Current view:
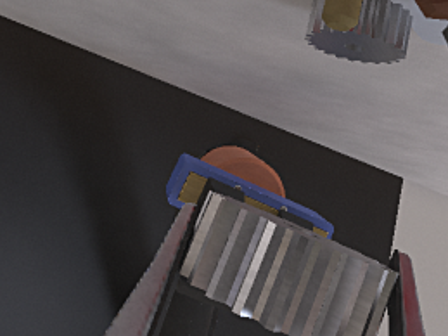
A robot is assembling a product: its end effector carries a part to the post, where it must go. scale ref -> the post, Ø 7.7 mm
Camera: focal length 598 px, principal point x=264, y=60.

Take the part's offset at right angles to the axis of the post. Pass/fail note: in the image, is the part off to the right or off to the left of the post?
Off to the right

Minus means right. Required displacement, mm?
1.1 mm

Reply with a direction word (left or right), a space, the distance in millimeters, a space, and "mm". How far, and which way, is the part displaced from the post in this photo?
right 1.1 mm

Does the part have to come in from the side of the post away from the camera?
Yes

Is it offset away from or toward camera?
Away

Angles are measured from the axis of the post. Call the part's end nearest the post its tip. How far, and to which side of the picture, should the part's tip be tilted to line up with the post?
10.1° to the left

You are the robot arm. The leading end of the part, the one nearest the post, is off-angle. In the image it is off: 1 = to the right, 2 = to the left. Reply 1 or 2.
1

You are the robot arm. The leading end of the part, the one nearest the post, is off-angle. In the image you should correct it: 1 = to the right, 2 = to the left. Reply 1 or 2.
2
